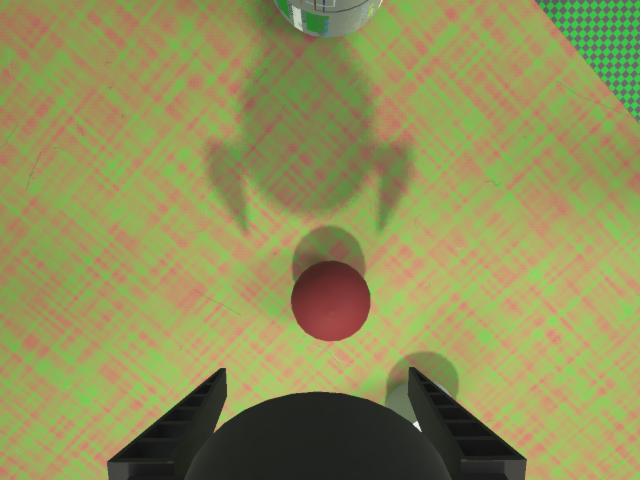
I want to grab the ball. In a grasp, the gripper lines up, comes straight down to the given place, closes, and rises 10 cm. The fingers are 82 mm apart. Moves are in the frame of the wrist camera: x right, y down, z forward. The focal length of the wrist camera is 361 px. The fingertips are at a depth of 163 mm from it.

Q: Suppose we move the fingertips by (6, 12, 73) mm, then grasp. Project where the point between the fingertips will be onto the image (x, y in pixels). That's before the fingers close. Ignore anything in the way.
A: (328, 355)

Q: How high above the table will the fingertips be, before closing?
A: 28 mm

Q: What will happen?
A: The fingers miss it, and close on air.

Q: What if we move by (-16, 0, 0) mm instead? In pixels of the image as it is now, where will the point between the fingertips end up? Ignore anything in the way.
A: (282, 381)

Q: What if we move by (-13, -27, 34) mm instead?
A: (293, 306)

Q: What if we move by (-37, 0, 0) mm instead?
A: (235, 381)

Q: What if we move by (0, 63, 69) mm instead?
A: (318, 436)

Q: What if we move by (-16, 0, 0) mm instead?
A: (282, 381)

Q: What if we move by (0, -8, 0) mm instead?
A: (317, 364)

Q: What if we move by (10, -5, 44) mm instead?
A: (334, 342)

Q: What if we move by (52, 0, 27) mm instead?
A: (416, 361)
